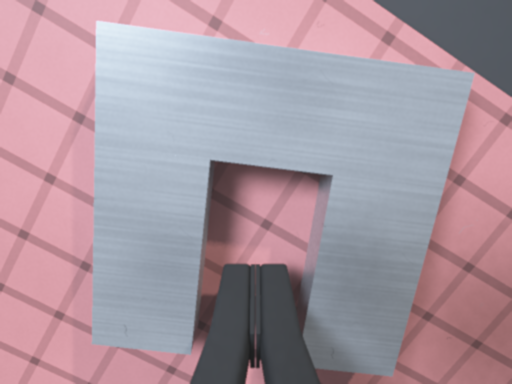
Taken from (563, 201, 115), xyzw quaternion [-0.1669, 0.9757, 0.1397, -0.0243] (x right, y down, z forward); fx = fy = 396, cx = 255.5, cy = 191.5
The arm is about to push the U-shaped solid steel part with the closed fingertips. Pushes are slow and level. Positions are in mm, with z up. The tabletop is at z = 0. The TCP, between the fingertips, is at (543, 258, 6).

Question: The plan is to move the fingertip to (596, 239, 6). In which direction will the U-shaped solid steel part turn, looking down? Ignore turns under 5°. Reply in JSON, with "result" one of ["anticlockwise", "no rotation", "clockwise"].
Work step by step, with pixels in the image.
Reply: The push goes from (255, 282) to (98, 165).
In the image, it goes mostly left.
The center of mass is at (265, 197).
The push's line passes below the center of mass.
Pushing left, below the center of mass, turns it clockwise.
Answer: {"result": "clockwise"}
